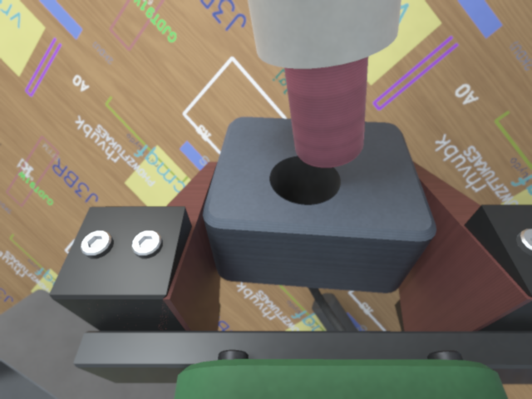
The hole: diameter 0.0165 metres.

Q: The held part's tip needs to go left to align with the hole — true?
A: yes
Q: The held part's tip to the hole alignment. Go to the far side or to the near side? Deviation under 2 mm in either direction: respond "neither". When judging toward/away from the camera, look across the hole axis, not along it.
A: near side
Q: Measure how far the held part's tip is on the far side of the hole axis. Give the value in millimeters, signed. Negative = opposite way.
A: +3.9
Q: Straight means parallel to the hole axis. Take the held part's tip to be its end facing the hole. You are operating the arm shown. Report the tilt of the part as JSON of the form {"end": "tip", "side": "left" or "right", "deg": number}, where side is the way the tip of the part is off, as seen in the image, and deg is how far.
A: {"end": "tip", "side": "right", "deg": 10}
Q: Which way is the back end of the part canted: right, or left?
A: It's canted left.
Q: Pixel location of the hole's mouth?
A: (304, 178)
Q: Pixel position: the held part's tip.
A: (328, 147)
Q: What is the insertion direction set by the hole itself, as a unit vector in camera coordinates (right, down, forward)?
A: [0.01, 0.67, 0.74]
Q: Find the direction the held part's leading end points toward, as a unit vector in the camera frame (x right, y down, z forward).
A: [0.18, 0.70, 0.70]
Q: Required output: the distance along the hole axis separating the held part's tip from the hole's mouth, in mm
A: 6.8 mm
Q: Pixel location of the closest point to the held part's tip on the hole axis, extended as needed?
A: (307, 155)
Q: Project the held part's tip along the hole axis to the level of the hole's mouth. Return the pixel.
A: (324, 169)
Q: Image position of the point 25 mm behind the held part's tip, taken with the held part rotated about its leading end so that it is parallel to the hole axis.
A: (350, 23)
